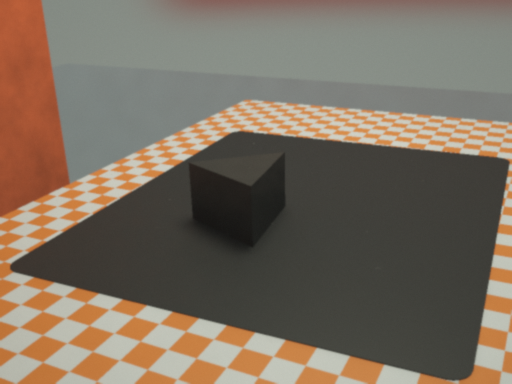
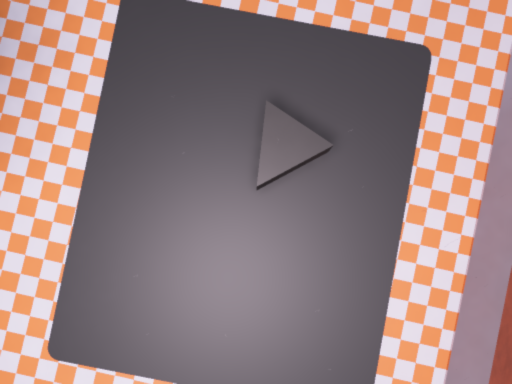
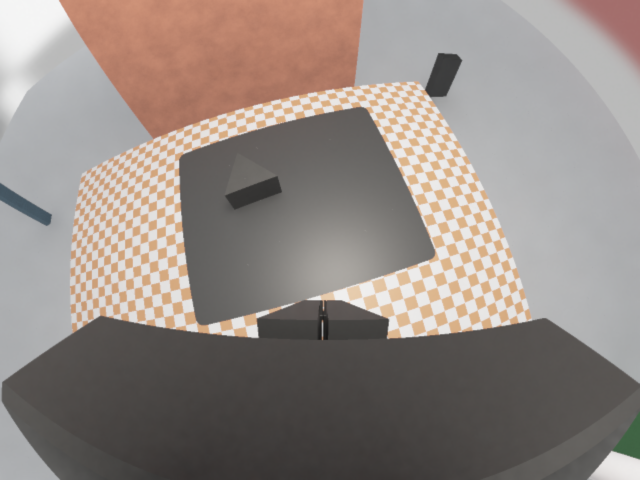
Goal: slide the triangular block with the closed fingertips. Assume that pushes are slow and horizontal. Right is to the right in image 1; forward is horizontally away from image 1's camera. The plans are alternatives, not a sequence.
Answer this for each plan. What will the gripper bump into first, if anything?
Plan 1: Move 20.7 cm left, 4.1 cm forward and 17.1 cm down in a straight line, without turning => The triangular block
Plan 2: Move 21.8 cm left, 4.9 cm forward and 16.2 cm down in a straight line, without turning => The triangular block
